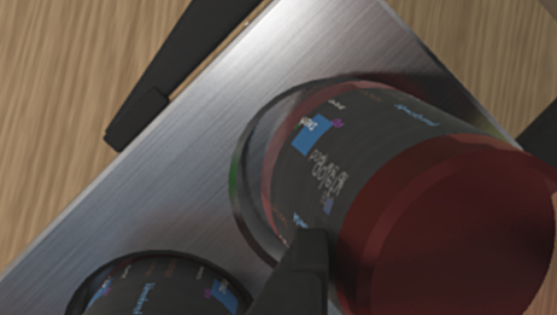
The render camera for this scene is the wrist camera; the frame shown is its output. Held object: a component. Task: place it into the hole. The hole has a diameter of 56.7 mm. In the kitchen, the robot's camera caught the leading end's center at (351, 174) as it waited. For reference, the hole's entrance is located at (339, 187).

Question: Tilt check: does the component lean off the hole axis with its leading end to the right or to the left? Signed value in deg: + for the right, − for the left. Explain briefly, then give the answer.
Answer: Leading end at (351, 174)
50 mm back along its center line: (434, 240)
If it were straight, that would be at (358, 240)
The difference has a component of 76.3 px to the right
At about 4.78 px/mm, that's 76.3 / 4.78 = 16.0 mm
Its rear end leans asin(16.0 / 50) = 19° that way, so its leading end points to the left
Final answer: -19

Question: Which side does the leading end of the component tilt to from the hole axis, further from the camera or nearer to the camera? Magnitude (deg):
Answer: 3° nearer

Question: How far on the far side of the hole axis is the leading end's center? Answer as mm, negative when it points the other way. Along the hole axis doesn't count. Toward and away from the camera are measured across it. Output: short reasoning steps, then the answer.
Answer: Leading end at (351, 174), hole at (339, 187)
Gap along the axis ≈ 9.3 mm
Pushed straight in, it lands at (349, 164)
Its miss has a component of 21.2 px nearer to the camera
Scale that way ≈ 3.53 px/mm
Offset = 21.2 / 3.53 = 6.0 mm
Final answer: -6.0

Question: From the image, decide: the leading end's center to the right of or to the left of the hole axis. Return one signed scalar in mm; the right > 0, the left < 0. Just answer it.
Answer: 3.5

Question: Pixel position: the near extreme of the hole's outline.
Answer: (329, 85)

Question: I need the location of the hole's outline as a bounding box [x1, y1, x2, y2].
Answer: [236, 85, 442, 282]

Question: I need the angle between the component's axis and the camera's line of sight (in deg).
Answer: 27

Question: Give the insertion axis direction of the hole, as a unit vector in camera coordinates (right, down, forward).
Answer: [0.01, -0.29, 0.96]

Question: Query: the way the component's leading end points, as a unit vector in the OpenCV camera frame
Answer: [-0.31, -0.29, 0.90]

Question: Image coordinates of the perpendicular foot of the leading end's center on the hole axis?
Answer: (339, 197)
